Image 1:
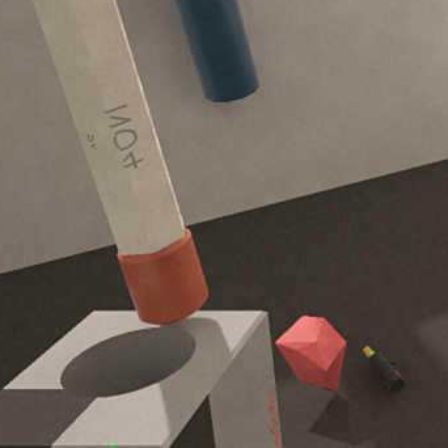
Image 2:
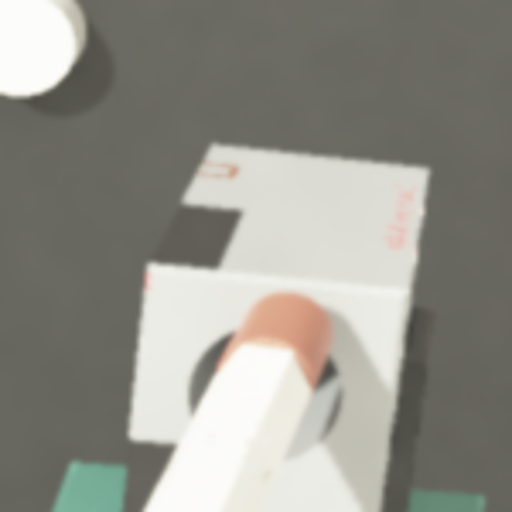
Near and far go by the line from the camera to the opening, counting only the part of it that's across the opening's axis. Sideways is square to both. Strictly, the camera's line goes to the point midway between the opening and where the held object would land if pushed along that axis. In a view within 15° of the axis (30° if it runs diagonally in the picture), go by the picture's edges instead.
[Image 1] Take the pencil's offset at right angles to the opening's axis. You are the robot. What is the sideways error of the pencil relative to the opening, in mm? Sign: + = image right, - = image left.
+7.1 mm

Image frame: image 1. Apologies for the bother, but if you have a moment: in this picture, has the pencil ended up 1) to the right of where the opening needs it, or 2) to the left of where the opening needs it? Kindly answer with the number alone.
1

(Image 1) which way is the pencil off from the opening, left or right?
right

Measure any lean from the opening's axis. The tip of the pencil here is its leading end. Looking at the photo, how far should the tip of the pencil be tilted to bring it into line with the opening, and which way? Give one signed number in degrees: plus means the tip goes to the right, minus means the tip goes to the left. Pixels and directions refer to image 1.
-7.6°

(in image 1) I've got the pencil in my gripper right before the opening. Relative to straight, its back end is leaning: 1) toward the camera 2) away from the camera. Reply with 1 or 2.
1

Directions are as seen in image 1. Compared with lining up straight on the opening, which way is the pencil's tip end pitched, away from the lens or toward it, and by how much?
Away from the lens, 2.5°

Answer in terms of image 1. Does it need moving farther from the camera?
No.
